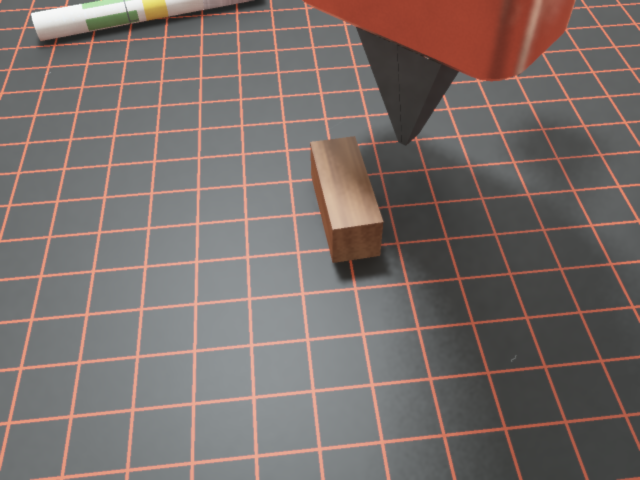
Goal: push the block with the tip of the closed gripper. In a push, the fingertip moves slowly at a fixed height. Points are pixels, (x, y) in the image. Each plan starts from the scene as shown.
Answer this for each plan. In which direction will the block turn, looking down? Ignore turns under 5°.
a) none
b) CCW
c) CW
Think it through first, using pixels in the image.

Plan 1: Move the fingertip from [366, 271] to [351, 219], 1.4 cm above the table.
Center of mass: [344, 197]
The line of the push goes through the center of mass.
That leaves almost no lever to turn it.
Answer: a

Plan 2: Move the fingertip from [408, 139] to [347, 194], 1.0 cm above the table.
Center of mass: [344, 197]
The line of the push goes through the center of mass.
The fingertip meets that side 40° from head-on, so it slides along it, and the force ends up right of the center of mass.
That turns it counterclockwise.
Answer: b

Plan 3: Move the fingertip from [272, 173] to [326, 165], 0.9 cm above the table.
Center of mass: [344, 197]
Looking along the push, its line passes 2.4 cm left of the center of mass.
Pushing on the left turns it clockwise.
Answer: c

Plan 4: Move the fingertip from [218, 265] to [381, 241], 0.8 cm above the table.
Center of mass: [344, 197]
Looking along the push, its line passes 2.5 cm right of the center of mass.
Pushing on the right turns it counterclockwise.
Answer: b

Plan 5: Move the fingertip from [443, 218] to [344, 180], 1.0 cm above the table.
Center of mass: [344, 197]
Looking along the push, its line passes 1.1 cm right of the center of mass.
Pushing on the right turns it counterclockwise.
Answer: b
